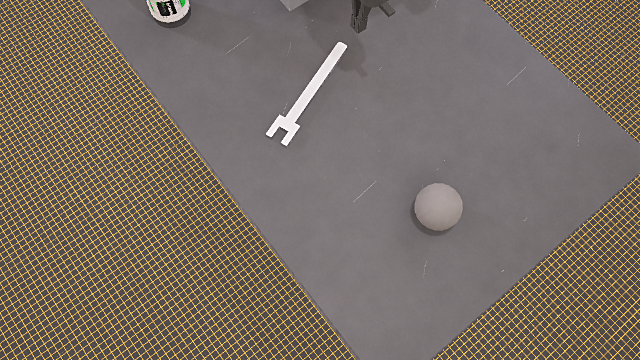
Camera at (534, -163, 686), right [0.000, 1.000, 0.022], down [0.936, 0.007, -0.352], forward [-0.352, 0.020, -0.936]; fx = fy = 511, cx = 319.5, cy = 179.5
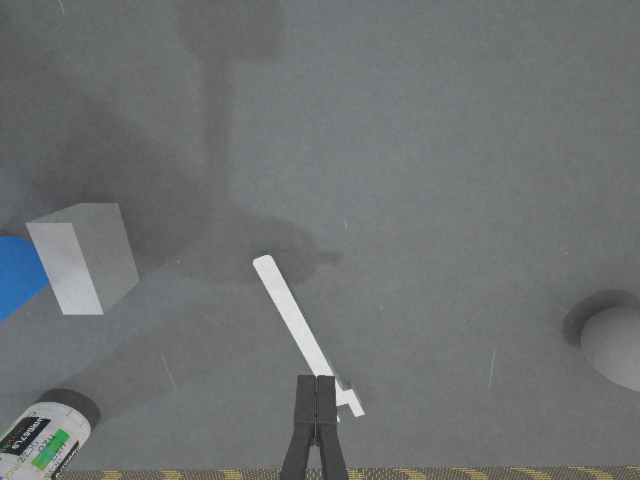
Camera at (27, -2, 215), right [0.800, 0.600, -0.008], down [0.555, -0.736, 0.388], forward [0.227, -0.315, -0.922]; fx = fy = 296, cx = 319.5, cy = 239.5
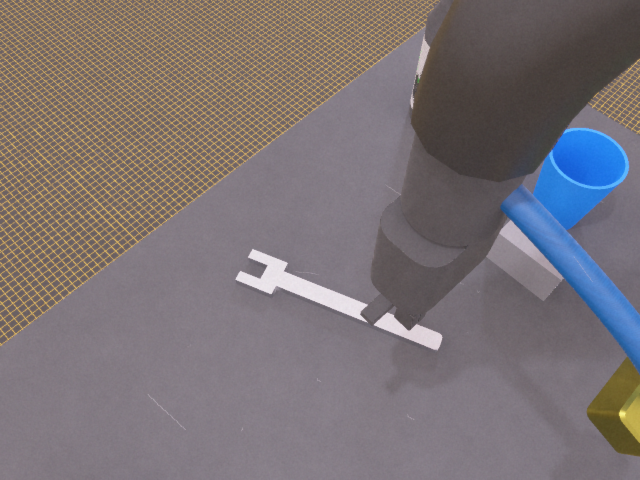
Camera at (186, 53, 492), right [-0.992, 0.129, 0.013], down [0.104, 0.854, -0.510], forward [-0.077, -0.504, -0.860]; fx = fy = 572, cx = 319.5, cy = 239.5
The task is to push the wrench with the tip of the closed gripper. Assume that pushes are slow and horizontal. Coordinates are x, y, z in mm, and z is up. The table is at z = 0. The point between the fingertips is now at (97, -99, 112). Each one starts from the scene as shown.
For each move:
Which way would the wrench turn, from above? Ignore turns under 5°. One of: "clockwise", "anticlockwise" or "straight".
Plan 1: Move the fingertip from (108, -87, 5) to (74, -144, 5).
anticlockwise
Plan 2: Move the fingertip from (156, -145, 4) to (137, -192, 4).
clockwise
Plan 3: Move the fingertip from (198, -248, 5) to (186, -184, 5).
anticlockwise
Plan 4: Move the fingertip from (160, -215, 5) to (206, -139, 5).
anticlockwise
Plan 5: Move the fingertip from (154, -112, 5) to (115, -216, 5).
anticlockwise
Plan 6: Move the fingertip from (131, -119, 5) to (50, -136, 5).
anticlockwise
